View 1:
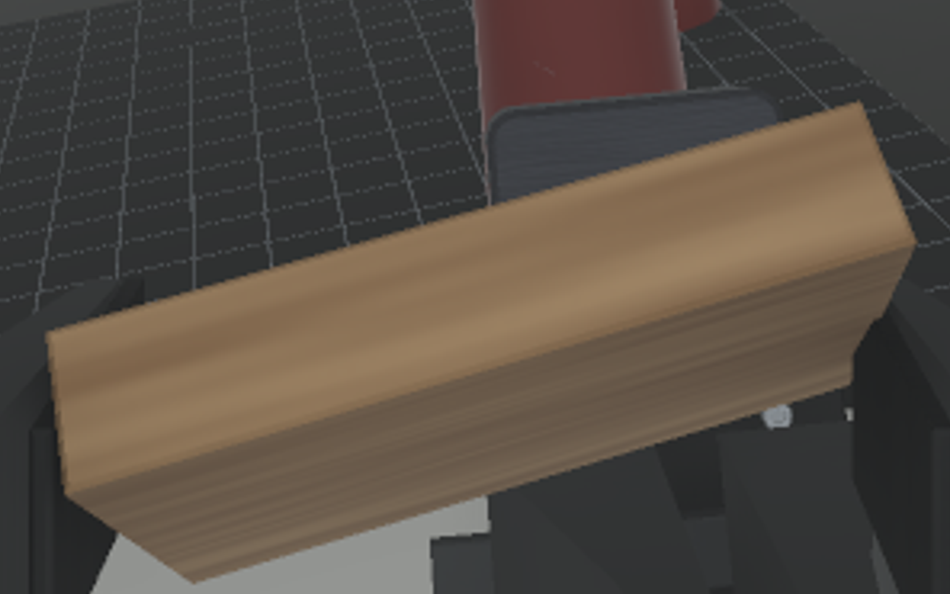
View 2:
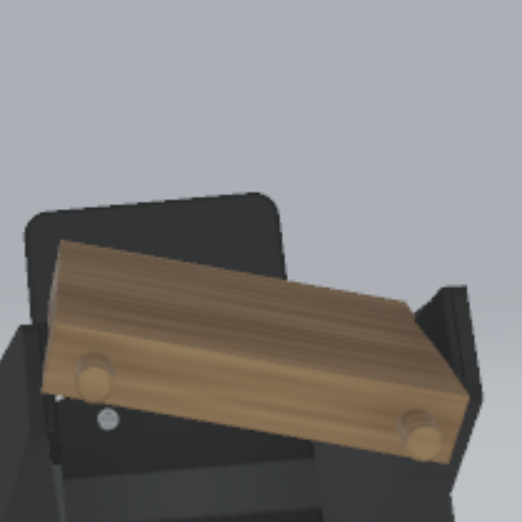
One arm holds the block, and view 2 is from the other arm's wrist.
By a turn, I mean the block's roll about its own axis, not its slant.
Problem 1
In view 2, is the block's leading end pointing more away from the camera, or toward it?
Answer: toward
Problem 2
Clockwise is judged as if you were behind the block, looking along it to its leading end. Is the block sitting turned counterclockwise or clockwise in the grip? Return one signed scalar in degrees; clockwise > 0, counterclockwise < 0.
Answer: -15
